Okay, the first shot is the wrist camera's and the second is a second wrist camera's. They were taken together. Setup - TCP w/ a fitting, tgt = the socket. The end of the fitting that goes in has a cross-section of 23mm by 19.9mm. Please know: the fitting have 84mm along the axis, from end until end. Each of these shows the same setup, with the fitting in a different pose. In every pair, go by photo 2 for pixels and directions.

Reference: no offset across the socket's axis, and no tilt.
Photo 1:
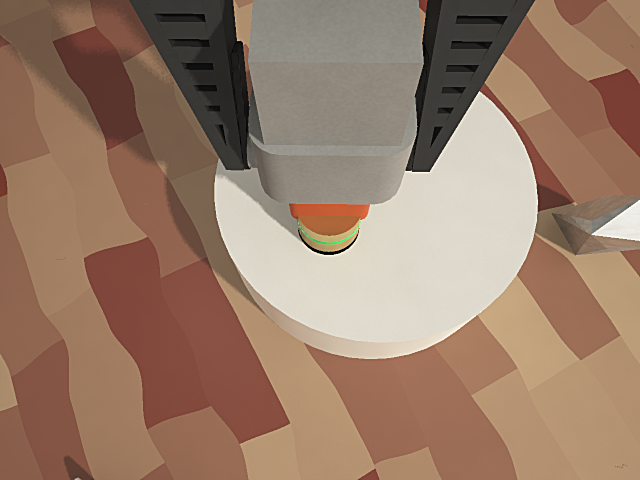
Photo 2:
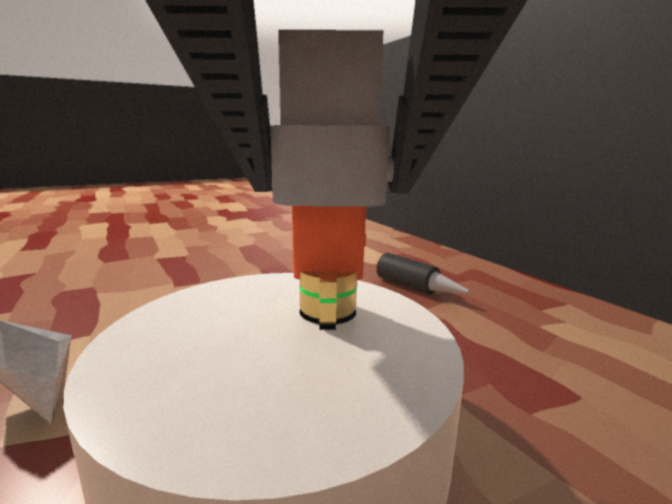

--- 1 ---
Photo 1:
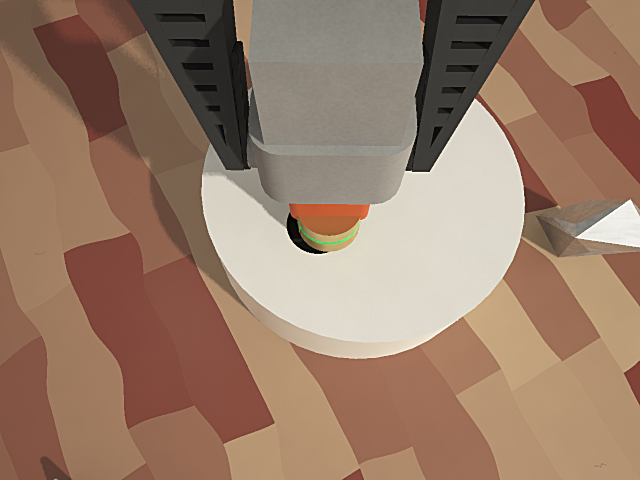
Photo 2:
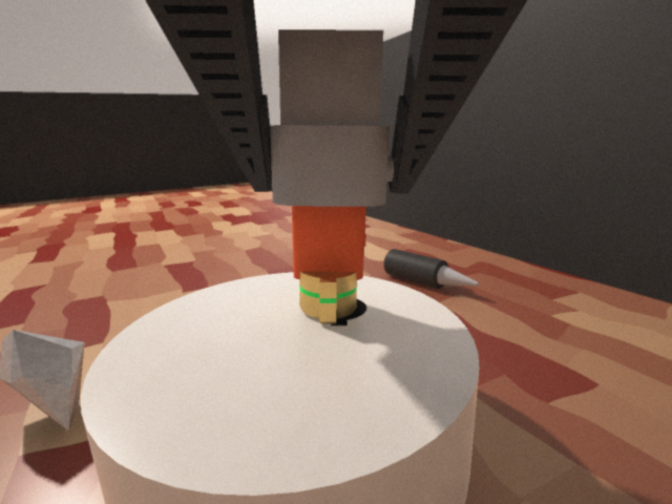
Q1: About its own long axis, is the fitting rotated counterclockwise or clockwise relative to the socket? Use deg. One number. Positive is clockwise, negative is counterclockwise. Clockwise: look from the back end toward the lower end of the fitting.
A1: 0

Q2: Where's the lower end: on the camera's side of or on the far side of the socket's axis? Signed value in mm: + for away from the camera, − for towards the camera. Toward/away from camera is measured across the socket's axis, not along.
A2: -0.1

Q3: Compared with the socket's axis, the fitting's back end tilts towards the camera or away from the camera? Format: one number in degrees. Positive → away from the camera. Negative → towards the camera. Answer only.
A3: 0

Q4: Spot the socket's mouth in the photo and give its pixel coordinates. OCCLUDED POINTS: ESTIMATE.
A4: (338, 307)

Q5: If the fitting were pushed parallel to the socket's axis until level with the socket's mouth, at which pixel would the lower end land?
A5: (327, 308)

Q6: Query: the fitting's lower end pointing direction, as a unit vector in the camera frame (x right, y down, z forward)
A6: [-0.01, 0.96, 0.28]

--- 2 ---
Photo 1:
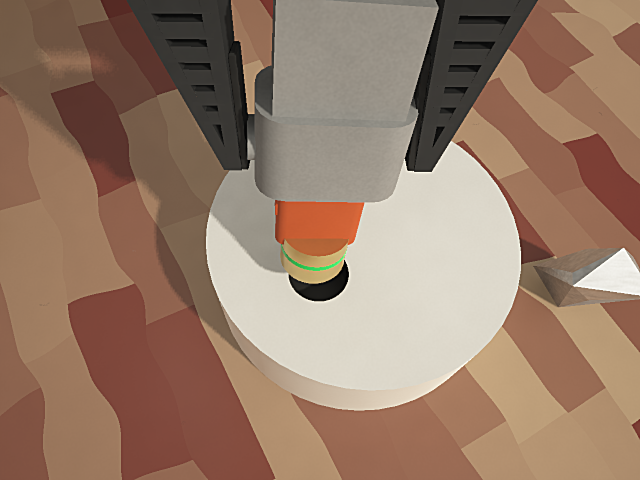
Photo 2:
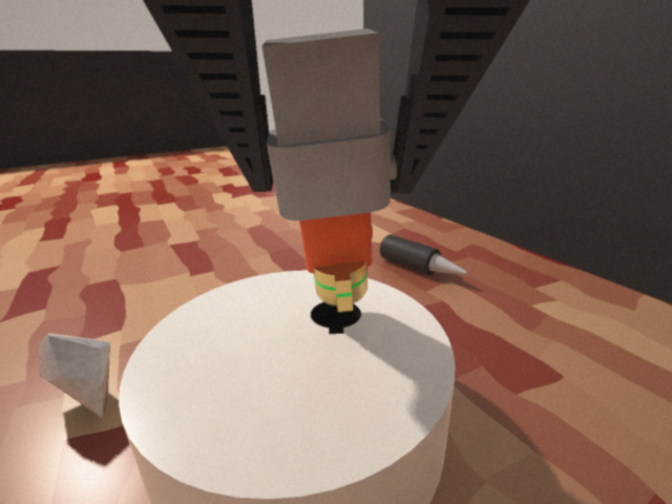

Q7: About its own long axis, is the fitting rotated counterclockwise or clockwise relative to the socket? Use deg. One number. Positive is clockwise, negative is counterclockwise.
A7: -4

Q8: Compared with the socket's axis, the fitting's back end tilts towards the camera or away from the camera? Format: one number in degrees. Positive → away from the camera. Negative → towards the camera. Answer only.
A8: -10

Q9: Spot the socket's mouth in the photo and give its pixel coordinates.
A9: (335, 313)

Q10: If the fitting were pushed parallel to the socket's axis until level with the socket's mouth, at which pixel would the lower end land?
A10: (342, 313)

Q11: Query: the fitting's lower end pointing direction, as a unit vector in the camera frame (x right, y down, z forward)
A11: [0.09, 0.83, 0.55]

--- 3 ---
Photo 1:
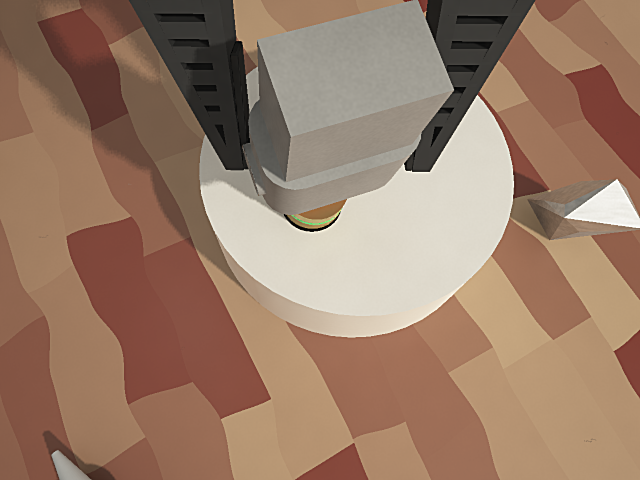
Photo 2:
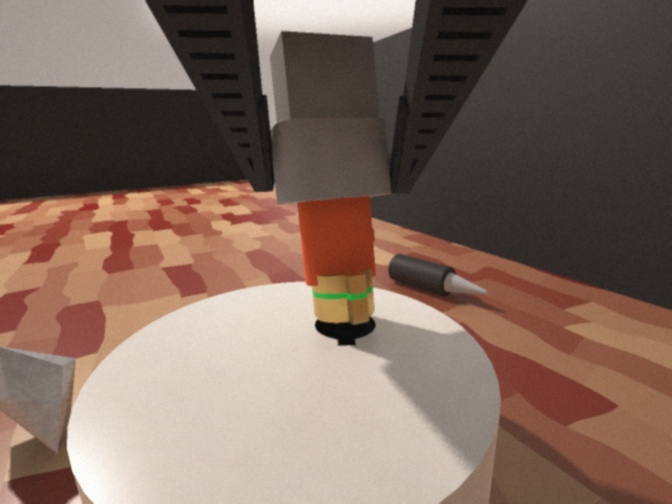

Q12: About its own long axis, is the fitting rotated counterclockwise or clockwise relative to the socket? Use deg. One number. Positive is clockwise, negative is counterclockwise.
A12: -21

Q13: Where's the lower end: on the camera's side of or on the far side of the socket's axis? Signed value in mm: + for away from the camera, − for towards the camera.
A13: 0.1

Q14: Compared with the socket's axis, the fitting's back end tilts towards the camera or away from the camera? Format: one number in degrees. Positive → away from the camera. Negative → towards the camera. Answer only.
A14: 11

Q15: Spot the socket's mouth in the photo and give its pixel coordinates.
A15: (345, 323)

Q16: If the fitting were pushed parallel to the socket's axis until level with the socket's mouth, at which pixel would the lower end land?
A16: (345, 323)

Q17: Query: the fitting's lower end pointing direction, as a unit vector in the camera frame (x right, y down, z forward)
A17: [0.10, 0.99, 0.08]

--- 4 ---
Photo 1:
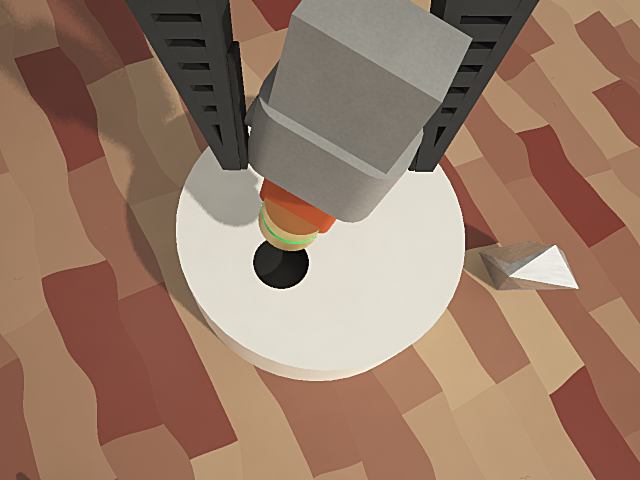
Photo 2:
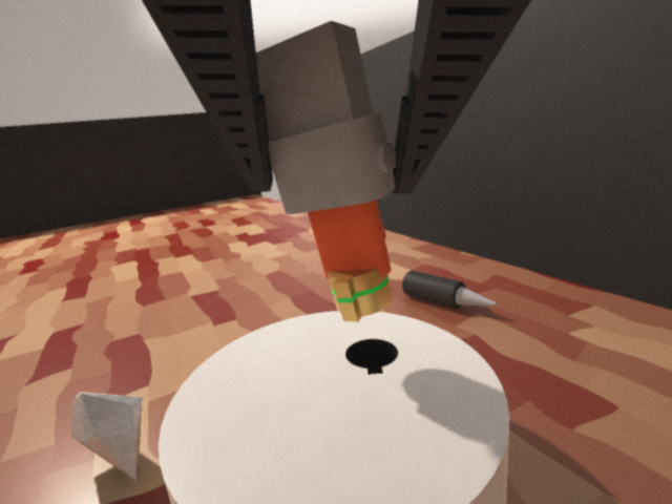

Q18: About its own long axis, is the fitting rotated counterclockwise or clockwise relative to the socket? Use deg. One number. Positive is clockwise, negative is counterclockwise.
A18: 26

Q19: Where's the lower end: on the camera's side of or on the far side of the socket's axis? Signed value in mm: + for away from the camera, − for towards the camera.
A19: -5.3

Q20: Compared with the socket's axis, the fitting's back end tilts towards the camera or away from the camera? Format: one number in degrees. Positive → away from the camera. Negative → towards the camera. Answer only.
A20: -1

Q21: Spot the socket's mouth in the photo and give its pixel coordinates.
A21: (371, 352)

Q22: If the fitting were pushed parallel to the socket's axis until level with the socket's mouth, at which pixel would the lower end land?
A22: (369, 361)

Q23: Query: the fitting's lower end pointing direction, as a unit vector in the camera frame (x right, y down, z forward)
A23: [0.25, 0.93, 0.28]
